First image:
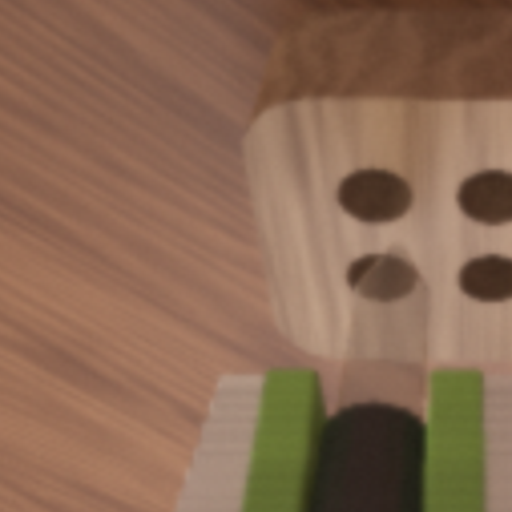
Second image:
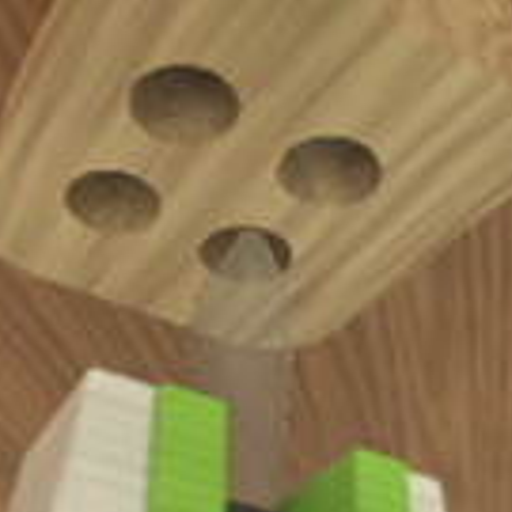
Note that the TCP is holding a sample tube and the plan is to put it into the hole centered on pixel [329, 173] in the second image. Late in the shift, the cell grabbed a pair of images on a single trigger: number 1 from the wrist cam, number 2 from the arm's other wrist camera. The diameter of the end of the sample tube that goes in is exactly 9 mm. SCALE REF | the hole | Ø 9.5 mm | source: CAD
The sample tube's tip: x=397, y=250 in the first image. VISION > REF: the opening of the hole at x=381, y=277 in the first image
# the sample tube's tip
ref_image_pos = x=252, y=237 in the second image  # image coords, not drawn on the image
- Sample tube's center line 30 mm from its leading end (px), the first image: x=375, y=457
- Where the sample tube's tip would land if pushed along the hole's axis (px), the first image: x=399, y=232
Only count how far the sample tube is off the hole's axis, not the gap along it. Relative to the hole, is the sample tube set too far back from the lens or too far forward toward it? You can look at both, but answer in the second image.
Too far back from the lens, 5.9 mm.
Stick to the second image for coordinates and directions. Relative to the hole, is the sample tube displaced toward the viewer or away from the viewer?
Away from the viewer
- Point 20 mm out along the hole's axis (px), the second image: x=329, y=361
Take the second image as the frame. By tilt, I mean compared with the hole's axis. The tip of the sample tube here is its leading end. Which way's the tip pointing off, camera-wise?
Toward the camera.
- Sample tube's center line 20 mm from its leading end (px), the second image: x=231, y=433
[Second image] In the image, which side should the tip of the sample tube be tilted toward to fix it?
Left
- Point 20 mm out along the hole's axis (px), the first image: x=366, y=408
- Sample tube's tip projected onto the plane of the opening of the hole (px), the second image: x=253, y=212
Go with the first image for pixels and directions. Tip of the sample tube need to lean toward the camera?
Yes
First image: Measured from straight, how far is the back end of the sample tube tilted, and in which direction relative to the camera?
4°, toward the camera
